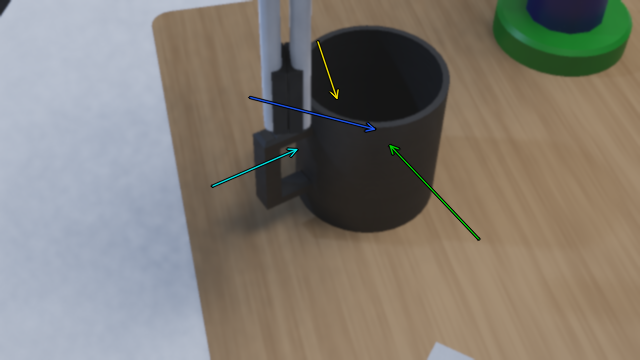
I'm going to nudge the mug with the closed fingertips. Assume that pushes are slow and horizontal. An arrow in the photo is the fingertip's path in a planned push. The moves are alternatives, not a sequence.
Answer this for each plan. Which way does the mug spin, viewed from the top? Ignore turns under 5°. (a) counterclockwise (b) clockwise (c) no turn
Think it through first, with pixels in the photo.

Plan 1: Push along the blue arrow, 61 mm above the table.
Center of mass: (358, 142)
Path: (249, 97) to (374, 129)
Looking along the push, its line passes 15 mm right of the center of mass.
Pushing on the right turns it counterclockwise.
Answer: a

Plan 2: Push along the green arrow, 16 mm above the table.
Center of mass: (358, 142)
Path: (478, 239) to (390, 145)
Looking along the push, its line passes 25 mm right of the center of mass.
Pushing on the right turns it counterclockwise.
Answer: a
